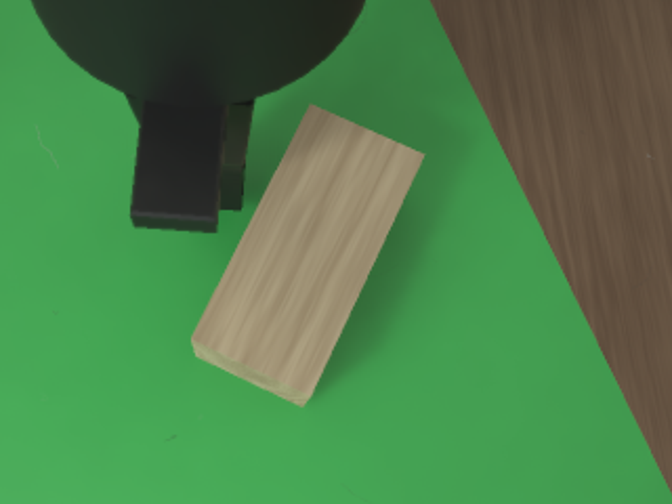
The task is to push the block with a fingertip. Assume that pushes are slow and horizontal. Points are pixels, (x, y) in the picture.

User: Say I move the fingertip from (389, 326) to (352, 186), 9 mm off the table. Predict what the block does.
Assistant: It slides, and turns counterclockwise by about 25° (seen from above).
